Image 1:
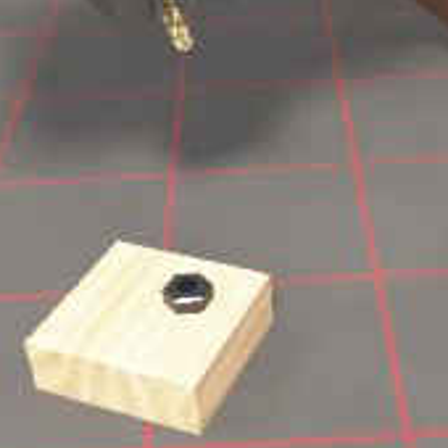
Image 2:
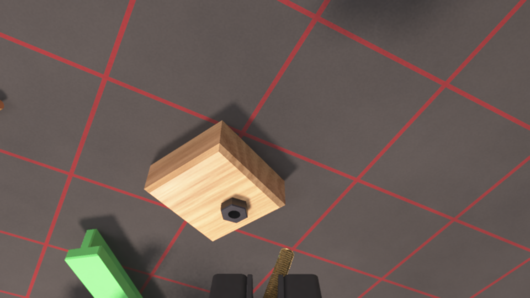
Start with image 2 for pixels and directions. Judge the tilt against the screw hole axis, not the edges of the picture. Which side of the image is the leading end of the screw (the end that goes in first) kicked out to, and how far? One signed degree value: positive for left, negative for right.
-19°

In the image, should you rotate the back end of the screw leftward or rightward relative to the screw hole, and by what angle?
Rightward, 19°

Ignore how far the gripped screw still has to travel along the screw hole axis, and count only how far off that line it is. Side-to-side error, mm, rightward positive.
17 mm

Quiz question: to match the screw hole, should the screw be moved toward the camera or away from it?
Away from it

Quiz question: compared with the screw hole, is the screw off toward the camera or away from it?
Toward it
